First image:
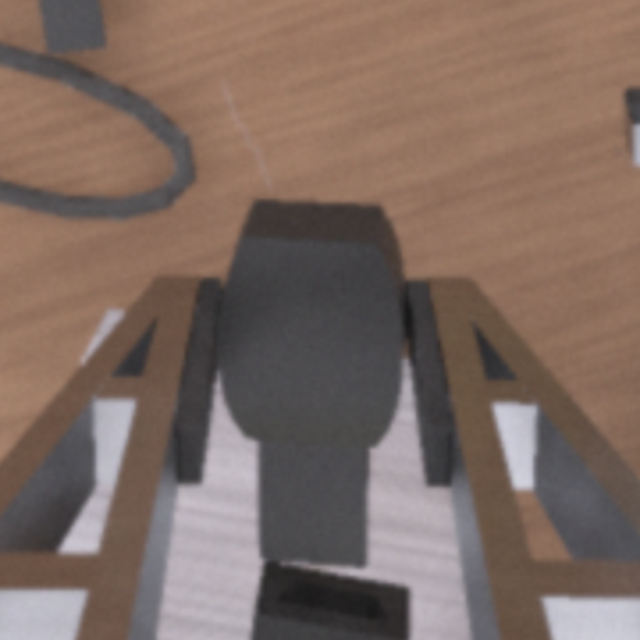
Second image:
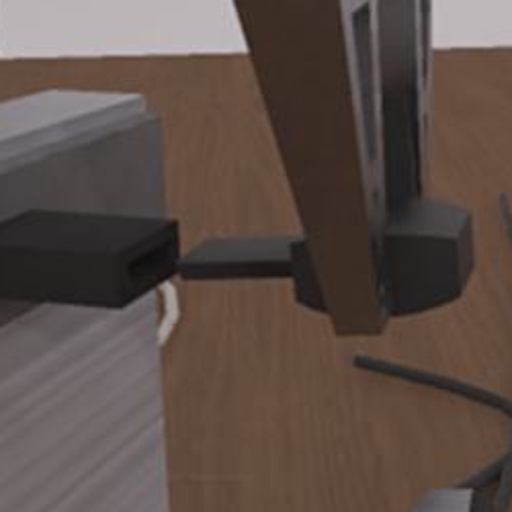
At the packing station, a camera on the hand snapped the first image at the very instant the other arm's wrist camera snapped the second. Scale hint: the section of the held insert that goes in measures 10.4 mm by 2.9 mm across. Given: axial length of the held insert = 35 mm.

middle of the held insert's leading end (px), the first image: (314, 553)
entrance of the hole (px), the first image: (334, 599)
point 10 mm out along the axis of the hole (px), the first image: (346, 505)
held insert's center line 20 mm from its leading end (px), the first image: (314, 367)
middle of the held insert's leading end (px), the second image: (192, 260)
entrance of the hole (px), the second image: (150, 263)
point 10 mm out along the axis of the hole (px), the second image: (225, 269)
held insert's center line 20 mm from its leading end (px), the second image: (348, 256)
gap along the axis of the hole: 4.3 mm
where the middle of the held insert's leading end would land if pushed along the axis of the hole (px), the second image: (160, 257)
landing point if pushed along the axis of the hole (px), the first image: (308, 593)
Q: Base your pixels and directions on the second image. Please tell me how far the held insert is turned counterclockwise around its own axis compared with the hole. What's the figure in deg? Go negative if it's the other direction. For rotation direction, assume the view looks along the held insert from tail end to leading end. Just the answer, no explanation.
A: 0
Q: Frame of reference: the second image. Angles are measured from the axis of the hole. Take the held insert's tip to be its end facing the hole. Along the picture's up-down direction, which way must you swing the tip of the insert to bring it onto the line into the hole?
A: Upward
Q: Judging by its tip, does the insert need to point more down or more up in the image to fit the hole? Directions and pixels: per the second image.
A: up
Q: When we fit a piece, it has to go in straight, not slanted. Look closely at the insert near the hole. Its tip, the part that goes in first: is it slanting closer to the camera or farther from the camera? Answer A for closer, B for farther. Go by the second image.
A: A
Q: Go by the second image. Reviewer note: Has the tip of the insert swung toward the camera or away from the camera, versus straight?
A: The tip has swung 5° toward the camera.
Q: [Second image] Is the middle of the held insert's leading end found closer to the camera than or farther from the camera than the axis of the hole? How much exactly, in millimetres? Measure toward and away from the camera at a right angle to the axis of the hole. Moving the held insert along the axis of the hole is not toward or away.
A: 2.3 mm farther
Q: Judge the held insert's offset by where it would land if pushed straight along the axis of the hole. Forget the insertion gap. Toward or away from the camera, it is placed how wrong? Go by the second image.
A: Too far away from the camera
